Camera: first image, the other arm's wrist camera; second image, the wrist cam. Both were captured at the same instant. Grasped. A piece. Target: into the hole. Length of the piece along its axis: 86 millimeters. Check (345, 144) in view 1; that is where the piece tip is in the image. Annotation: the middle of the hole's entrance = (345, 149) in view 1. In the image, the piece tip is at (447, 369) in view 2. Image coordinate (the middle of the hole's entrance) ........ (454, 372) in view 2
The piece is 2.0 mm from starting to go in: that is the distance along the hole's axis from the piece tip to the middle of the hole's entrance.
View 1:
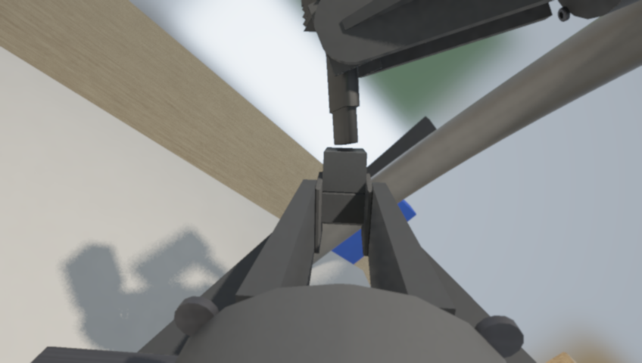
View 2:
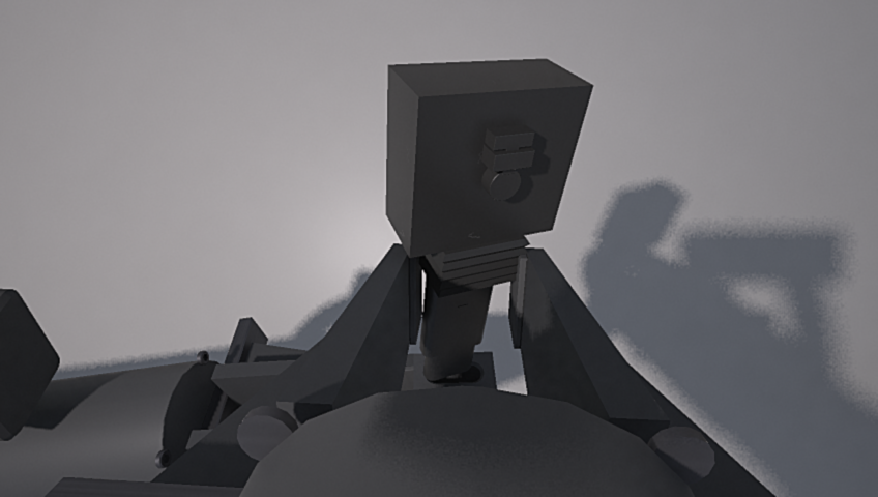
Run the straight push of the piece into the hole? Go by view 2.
No. Tilt the piece's back end 5.4° to the left and 6.0° toward the viewer, pivoting on its tip. Turn it 20.8° clockwise, as seen from its back end. Shift the piece 2.1 mm to the right. Then slide it straight in.

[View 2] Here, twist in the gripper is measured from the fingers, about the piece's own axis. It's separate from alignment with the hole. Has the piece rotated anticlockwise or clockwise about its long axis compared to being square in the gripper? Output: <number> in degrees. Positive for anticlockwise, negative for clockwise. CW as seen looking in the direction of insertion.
25.9

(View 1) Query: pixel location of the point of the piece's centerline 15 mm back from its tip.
(343, 100)

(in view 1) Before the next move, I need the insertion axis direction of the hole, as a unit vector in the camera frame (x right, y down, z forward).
[-0.03, 0.99, 0.17]

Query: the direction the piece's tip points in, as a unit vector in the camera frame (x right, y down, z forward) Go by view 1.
[0.06, 1.00, 0.06]

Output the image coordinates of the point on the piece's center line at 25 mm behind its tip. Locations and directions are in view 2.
(456, 309)

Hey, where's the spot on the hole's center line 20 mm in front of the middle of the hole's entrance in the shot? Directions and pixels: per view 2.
(454, 332)

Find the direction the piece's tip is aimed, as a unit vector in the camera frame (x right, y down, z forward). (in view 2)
[-0.08, 0.79, 0.61]

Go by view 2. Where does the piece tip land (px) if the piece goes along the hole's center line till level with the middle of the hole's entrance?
(447, 373)

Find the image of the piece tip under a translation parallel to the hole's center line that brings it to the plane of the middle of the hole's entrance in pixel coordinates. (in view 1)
(345, 150)
